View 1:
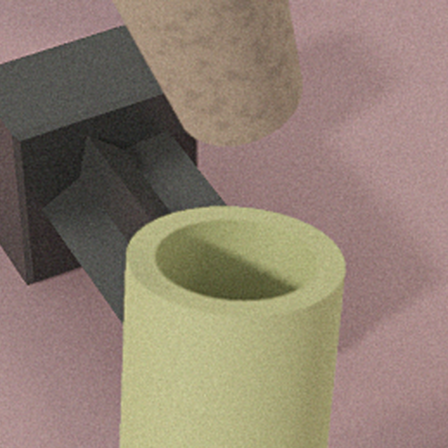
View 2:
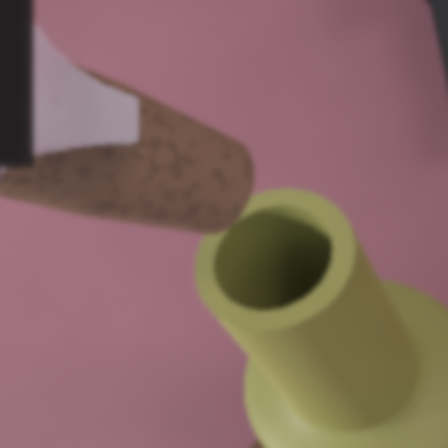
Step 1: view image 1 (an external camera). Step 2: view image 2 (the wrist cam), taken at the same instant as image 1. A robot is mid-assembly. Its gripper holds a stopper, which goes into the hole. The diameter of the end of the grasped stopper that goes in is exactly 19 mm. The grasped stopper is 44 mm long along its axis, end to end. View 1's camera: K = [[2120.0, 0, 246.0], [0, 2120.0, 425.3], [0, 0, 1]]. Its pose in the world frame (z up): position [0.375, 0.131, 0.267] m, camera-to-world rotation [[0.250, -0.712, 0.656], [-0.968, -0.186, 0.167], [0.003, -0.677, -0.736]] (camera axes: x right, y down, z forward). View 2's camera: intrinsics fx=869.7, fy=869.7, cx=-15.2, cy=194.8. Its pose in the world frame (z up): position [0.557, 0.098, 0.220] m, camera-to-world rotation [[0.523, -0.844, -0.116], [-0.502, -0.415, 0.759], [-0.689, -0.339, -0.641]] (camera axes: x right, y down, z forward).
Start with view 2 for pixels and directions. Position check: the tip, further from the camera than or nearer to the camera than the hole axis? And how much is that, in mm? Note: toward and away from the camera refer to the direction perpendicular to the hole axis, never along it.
0.6 mm further

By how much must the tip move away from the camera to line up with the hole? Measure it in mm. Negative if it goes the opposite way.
-0.6
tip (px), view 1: (239, 96)
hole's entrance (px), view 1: (235, 259)
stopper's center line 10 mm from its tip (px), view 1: (218, 36)
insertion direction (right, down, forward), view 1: [-0.06, 0.83, 0.56]
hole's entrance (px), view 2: (270, 256)
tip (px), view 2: (217, 186)
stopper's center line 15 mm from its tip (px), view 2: (137, 161)
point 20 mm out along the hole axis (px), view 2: (226, 192)
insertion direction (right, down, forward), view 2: [0.55, 0.53, 0.65]
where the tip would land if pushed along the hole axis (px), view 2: (265, 256)
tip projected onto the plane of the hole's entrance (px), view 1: (229, 259)
